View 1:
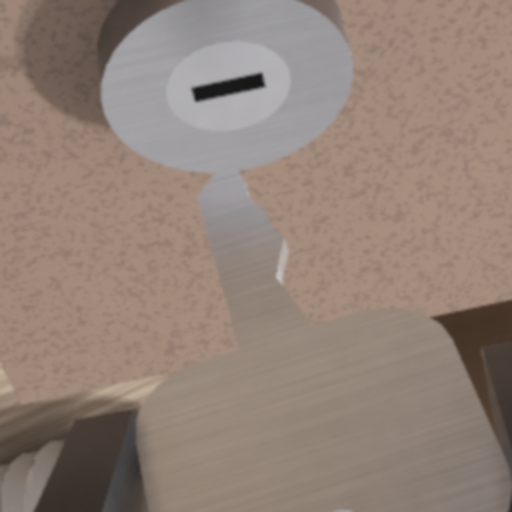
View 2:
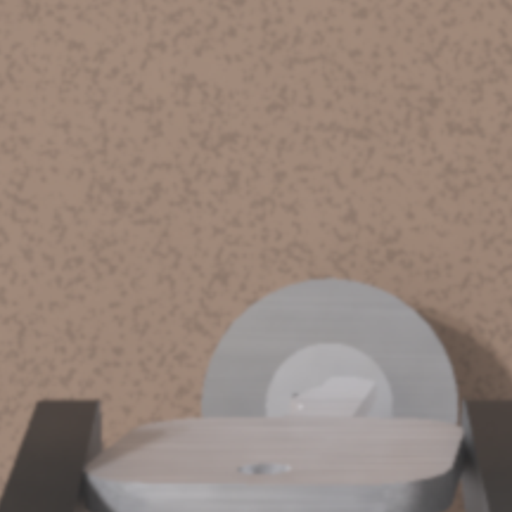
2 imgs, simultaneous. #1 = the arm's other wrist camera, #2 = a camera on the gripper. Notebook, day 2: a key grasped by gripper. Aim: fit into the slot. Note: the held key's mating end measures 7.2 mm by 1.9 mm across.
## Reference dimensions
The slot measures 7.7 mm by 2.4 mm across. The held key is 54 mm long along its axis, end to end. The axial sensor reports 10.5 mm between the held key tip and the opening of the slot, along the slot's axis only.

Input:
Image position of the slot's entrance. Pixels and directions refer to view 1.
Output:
(228, 87)

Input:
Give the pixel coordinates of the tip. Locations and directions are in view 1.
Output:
(228, 175)

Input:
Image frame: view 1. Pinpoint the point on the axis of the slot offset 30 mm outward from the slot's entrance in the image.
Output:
(270, 316)

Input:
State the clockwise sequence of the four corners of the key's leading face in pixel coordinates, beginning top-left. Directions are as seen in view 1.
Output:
(215, 171), (236, 165), (240, 179), (220, 185)

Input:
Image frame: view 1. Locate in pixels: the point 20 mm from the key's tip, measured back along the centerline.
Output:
(267, 303)

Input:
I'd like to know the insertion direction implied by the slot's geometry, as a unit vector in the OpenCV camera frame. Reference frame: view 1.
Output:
[-0.15, -0.73, 0.66]

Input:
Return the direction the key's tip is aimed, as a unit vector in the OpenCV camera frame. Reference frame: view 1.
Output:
[-0.21, -0.57, 0.79]

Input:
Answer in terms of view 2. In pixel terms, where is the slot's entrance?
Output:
(329, 406)

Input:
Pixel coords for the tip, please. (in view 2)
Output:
(343, 386)

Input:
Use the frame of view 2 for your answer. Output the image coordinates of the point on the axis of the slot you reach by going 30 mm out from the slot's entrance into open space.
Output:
(317, 396)

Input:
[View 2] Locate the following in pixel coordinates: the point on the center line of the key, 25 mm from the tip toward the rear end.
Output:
(308, 431)

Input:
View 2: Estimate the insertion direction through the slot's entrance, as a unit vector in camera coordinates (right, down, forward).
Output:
[0.06, 0.08, 0.99]

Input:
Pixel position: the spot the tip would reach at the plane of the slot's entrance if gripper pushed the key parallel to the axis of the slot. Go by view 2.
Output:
(346, 390)

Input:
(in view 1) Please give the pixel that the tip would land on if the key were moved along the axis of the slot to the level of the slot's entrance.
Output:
(215, 101)

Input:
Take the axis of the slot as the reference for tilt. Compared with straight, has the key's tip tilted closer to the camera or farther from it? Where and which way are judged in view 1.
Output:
Farther from the camera.

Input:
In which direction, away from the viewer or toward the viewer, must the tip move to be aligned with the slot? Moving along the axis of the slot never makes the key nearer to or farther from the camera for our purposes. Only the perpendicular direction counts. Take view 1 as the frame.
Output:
Toward

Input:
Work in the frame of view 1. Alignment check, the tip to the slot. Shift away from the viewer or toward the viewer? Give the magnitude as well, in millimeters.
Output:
1.8 mm toward

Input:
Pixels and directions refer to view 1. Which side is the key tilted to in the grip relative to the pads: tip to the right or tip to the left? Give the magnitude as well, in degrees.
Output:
9 degrees left

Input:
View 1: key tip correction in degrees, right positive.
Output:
5

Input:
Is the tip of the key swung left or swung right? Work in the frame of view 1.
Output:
It's swung left.

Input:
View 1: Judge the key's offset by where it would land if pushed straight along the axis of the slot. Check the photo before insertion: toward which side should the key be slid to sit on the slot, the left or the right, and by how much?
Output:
The right, 1.6 mm
